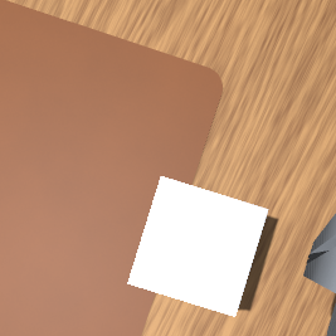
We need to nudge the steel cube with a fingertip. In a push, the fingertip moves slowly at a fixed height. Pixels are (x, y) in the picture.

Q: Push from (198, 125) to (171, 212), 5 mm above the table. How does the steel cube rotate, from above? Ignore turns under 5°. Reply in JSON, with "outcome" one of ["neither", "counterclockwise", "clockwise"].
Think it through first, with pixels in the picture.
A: In the picture, it goes mostly down.
The center of mass is at (195, 249).
The push's line passes left of the center of mass.
Pushing down, left of the center of mass, turns it counterclockwise.
Answer: {"outcome": "counterclockwise"}
